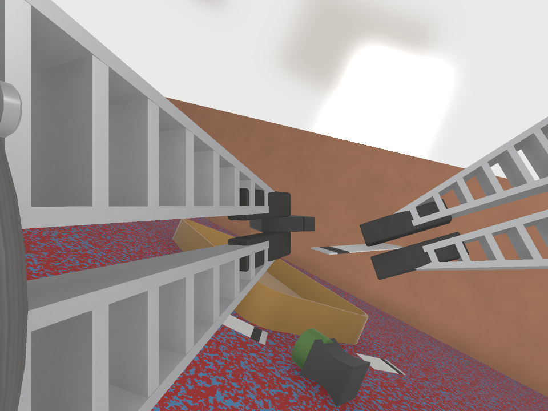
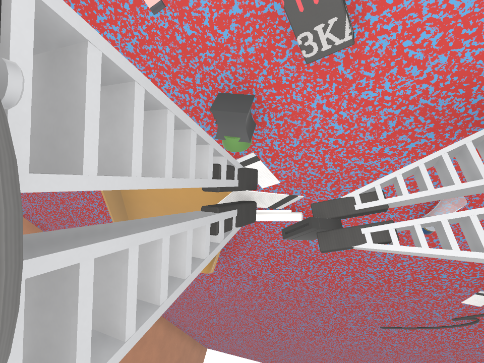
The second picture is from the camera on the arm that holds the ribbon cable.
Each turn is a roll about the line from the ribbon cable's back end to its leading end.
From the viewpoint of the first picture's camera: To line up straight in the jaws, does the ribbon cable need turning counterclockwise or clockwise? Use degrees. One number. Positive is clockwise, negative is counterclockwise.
-25.0
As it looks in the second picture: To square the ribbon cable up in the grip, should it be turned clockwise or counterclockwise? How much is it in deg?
Clockwise, 25.0 degrees
